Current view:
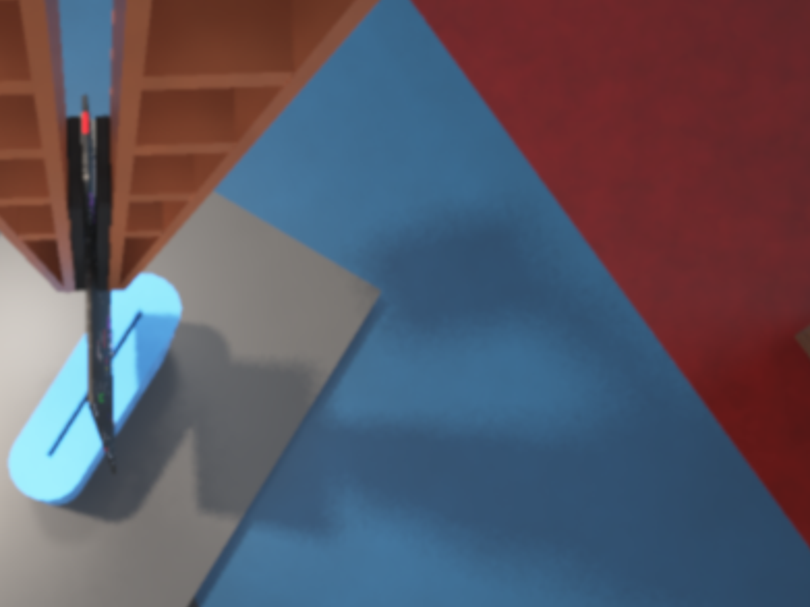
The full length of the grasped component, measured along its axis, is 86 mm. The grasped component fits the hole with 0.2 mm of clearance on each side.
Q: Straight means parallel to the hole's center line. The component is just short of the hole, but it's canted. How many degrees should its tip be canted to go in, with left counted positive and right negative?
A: +4°
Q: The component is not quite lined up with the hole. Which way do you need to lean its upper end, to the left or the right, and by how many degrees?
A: To the right, 4°
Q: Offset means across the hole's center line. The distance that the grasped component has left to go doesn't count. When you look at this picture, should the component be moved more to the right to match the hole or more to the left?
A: left
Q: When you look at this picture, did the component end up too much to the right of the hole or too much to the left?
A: right
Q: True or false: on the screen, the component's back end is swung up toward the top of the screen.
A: True
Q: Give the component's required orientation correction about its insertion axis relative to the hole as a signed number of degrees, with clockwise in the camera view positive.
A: 33°
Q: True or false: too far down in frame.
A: True
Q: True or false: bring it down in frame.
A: False
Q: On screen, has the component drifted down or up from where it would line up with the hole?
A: Down
